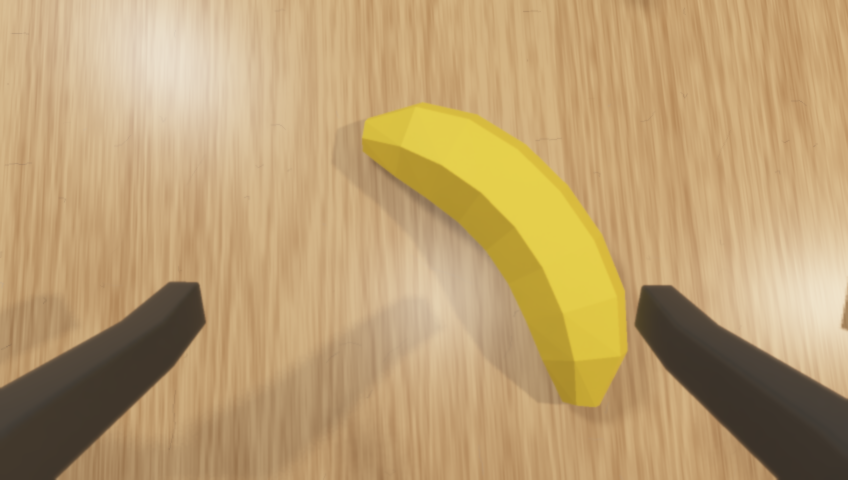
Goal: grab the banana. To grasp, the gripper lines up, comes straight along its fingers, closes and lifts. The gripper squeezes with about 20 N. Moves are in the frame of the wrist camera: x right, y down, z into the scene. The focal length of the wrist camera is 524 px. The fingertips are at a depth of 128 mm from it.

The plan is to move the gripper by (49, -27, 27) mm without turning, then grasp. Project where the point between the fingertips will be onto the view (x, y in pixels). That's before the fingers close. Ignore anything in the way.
(588, 203)

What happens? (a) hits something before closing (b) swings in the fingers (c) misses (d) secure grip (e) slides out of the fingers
e

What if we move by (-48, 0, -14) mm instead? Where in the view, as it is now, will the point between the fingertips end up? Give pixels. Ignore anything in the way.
(202, 313)

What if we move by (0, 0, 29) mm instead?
(421, 293)
